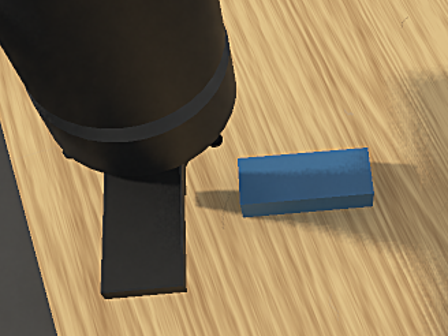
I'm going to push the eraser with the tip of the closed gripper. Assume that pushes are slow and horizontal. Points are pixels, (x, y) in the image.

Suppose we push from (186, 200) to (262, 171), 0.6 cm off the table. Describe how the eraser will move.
It slides, and turns clockwise by about 10° (seen from above).
